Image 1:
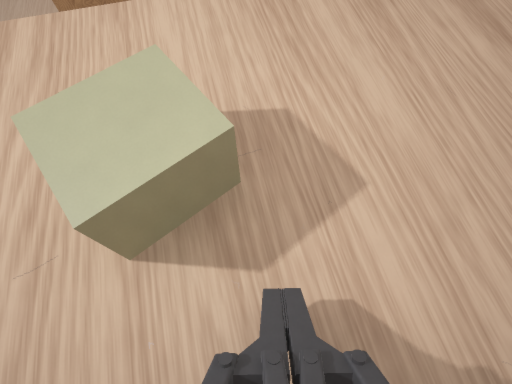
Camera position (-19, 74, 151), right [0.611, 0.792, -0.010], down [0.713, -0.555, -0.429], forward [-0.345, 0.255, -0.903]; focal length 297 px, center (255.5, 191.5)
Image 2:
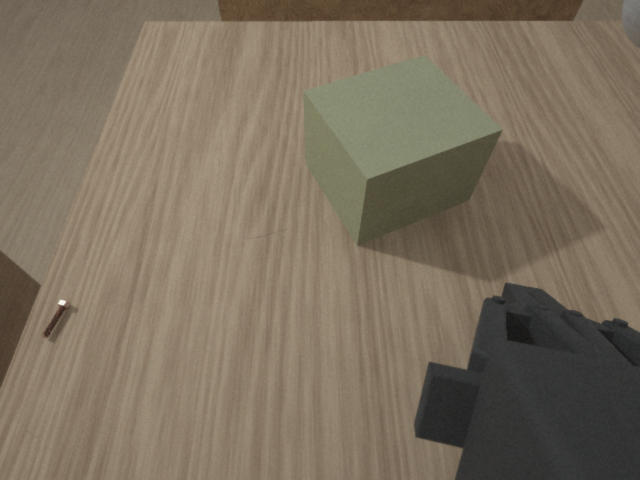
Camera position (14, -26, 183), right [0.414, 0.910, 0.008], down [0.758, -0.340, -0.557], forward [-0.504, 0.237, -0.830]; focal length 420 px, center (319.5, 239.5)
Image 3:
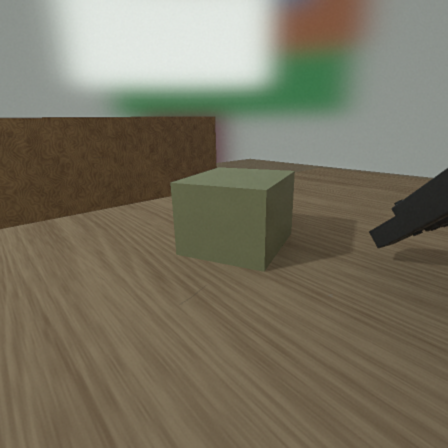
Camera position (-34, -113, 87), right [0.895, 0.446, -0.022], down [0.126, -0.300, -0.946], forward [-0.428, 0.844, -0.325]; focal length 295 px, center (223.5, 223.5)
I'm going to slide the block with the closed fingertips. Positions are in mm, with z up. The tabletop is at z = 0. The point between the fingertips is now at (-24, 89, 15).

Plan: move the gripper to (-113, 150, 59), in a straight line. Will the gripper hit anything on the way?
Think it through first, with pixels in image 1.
Path of the gripper's tip: (281, 299) to (265, 39)
Height above the table: 15 mm to 59 mm
Nothing is in the way.
Answer: No

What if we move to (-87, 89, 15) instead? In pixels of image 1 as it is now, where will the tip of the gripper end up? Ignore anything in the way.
(201, 194)

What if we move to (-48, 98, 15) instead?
(262, 245)

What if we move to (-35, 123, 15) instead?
(320, 234)
